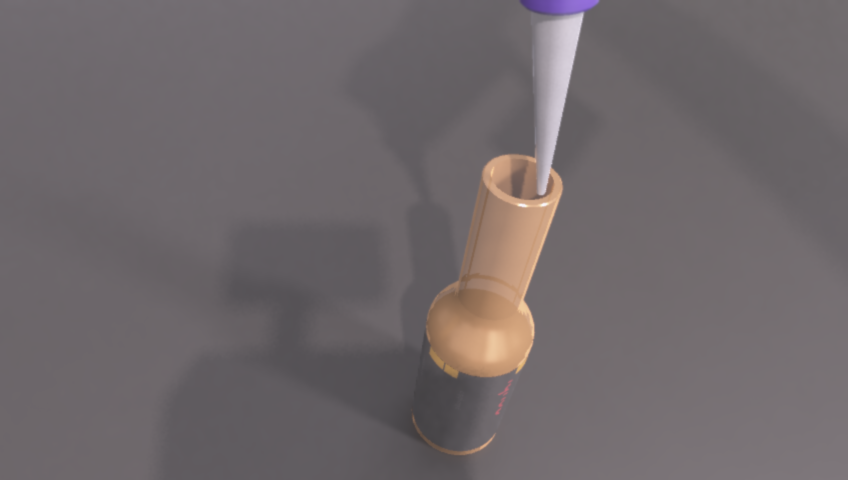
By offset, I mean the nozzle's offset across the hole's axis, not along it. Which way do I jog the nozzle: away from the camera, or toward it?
away
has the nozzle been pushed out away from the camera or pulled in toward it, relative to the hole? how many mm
pulled in toward the camera, 5.8 mm
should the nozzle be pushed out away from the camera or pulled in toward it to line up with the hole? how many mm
pushed out away from the camera, 5.8 mm
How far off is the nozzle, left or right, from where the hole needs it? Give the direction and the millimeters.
6.2 mm right
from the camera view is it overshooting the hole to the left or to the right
to the right
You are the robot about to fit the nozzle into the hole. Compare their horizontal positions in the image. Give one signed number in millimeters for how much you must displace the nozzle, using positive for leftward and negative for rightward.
+6.2 mm
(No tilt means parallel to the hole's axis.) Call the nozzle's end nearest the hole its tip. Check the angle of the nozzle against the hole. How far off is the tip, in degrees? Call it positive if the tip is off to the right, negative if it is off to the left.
+10°
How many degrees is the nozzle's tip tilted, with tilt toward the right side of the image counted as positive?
10°
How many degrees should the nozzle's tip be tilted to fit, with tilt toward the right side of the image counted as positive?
-10°
